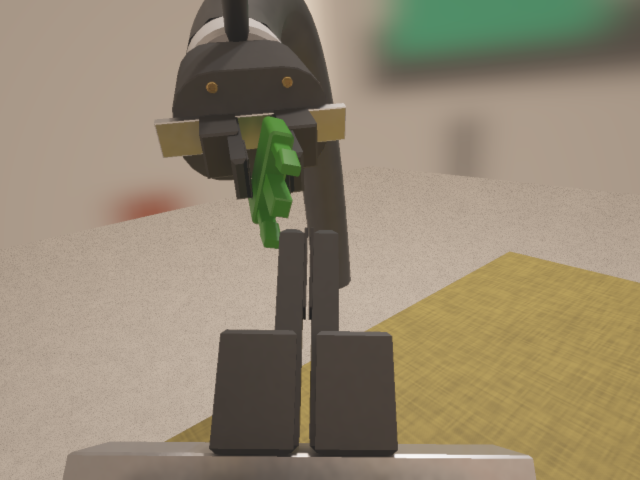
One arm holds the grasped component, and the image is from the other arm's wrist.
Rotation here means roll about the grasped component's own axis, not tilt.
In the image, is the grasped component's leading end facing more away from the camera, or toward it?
toward
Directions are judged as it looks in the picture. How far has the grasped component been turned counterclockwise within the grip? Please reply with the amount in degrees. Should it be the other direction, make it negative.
-17.3
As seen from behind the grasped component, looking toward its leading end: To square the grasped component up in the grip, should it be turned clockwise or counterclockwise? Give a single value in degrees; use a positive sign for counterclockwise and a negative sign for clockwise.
-17.3
